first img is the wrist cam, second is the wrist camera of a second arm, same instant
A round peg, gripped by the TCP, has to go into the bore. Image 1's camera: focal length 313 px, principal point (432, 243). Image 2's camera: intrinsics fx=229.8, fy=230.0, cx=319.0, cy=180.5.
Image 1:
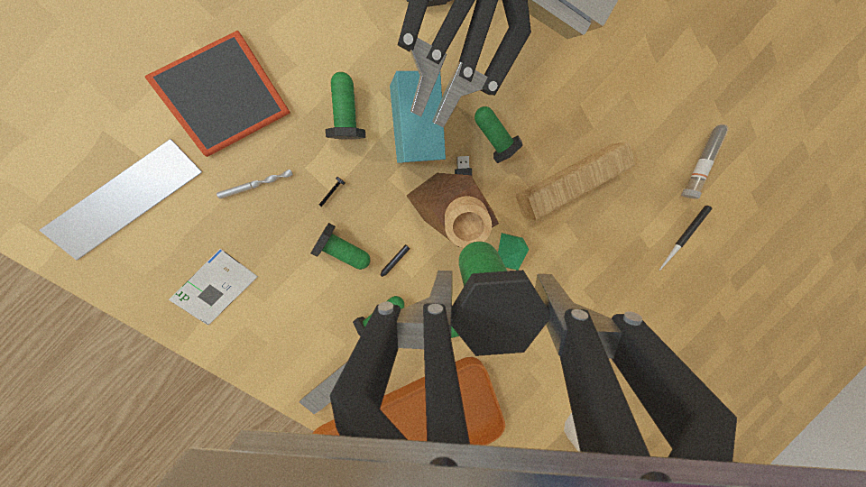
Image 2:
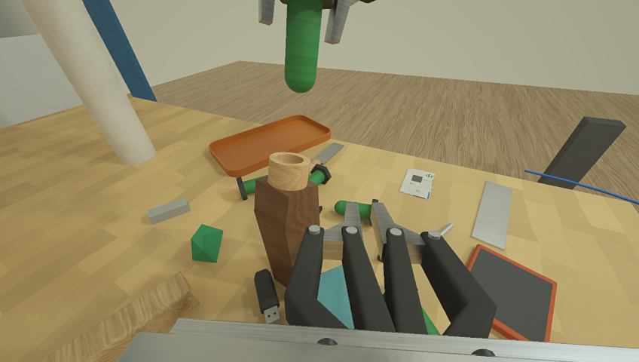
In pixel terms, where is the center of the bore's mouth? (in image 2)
(290, 158)

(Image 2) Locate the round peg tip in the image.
(299, 92)

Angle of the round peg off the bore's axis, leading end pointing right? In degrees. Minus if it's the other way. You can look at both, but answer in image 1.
-3

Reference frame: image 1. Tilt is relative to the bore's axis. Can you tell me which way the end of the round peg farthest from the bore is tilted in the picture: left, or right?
Right

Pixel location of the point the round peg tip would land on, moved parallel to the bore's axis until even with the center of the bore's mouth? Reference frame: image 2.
(291, 160)

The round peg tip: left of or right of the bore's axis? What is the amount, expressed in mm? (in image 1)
right, 0.9 mm

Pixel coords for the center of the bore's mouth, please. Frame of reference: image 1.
(468, 226)

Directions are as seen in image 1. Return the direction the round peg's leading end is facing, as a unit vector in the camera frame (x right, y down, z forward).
[-0.03, -0.40, 0.92]

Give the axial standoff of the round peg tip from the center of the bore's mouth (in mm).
43.9 mm

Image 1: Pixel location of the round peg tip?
(475, 253)

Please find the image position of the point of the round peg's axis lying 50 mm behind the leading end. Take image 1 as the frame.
(499, 316)

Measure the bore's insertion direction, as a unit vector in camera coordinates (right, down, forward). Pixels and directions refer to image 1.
[0.02, -0.41, 0.91]

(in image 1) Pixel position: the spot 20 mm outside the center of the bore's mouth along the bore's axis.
(471, 239)

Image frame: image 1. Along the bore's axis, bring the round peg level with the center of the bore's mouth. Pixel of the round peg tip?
(468, 221)

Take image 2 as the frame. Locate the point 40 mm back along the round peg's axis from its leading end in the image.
(304, 13)

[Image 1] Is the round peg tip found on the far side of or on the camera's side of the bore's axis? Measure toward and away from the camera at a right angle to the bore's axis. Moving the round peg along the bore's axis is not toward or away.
camera's side

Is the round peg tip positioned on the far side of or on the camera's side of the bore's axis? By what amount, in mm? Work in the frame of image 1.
camera's side, 3.3 mm

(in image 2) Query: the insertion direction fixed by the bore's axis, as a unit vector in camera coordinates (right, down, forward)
[-0.16, 0.90, 0.40]

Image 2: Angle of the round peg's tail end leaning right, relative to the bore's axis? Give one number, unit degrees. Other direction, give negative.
-3

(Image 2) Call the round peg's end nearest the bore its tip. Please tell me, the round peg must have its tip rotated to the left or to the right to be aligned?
To the left.
